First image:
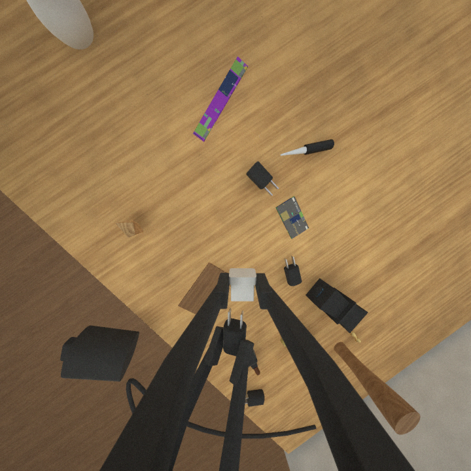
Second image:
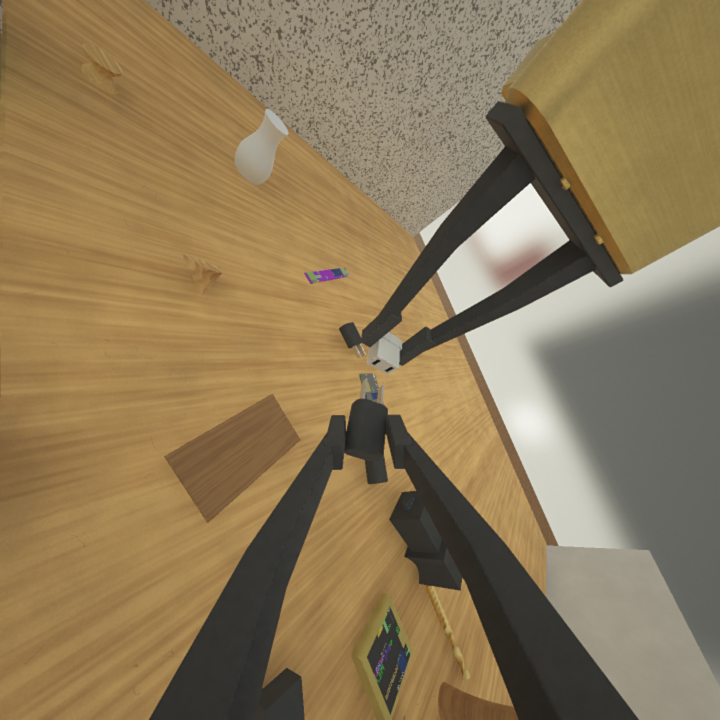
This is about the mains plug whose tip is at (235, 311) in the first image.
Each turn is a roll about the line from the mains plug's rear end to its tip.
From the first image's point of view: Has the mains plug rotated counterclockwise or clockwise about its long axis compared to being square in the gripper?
counterclockwise

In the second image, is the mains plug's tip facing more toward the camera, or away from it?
away
